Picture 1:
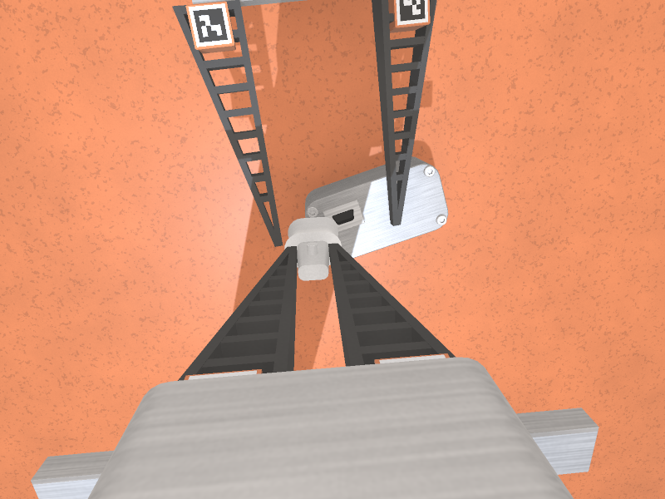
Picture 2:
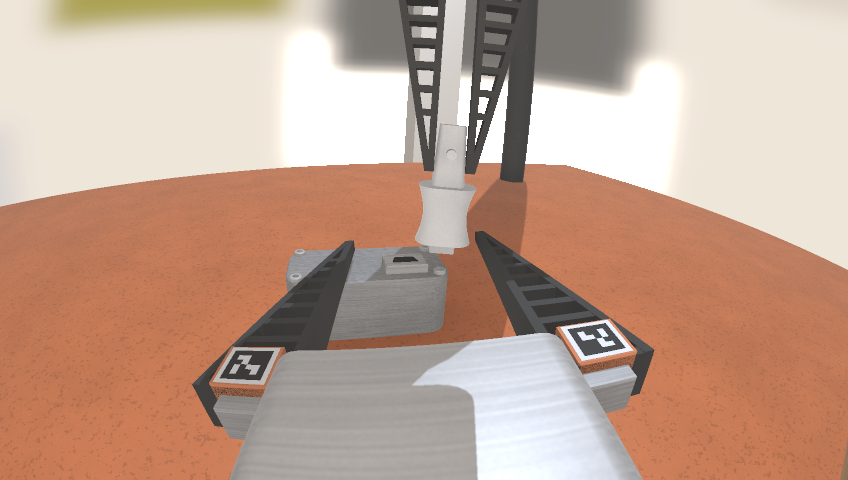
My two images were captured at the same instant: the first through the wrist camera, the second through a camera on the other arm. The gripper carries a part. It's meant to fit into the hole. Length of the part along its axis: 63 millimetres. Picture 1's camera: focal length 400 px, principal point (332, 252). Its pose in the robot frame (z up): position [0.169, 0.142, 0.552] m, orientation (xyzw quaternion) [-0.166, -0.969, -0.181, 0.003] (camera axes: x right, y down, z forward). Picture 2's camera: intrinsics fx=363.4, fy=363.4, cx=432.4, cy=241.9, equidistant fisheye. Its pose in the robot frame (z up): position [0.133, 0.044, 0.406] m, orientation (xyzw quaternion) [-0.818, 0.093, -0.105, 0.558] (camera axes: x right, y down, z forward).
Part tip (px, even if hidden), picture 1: (313, 230)
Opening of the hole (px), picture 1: (344, 217)
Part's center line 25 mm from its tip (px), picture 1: (313, 243)
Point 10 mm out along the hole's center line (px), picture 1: (345, 222)
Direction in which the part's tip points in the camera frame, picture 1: [-0.05, -0.33, 0.94]
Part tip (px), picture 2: (441, 251)
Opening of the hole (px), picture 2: (404, 259)
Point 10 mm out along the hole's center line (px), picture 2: (405, 240)
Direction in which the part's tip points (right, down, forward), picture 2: [-0.08, 0.92, 0.38]
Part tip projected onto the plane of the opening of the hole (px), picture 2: (440, 257)
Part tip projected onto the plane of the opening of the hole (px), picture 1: (313, 228)
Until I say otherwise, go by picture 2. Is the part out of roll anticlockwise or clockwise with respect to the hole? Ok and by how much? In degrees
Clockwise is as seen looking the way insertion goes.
Clockwise, 16 degrees
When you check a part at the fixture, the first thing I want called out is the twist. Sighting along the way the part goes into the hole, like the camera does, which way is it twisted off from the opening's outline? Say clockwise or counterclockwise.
clockwise
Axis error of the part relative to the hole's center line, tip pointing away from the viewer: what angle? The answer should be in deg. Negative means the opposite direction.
1
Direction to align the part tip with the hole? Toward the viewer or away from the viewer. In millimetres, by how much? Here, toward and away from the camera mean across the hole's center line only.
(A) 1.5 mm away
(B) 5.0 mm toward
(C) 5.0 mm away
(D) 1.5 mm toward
B
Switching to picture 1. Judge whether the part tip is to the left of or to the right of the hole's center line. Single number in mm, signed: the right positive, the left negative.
-18.6
